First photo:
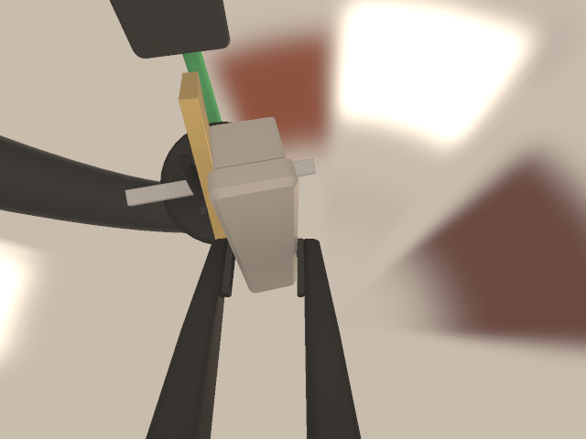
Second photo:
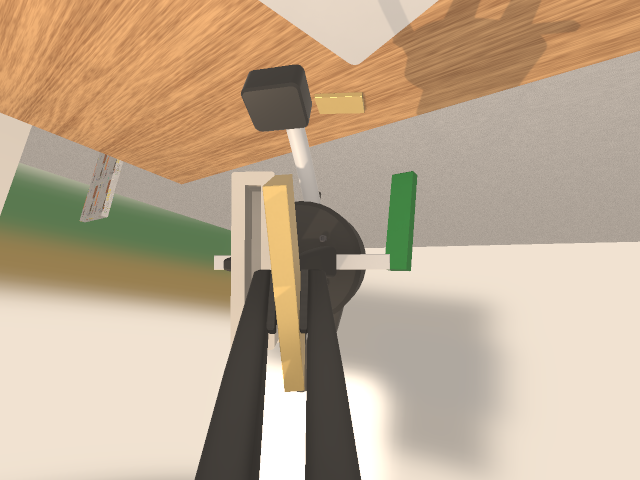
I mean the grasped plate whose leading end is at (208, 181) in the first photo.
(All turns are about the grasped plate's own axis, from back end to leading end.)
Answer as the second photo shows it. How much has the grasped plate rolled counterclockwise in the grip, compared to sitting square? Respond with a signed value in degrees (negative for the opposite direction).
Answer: 3

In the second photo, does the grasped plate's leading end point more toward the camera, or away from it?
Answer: away
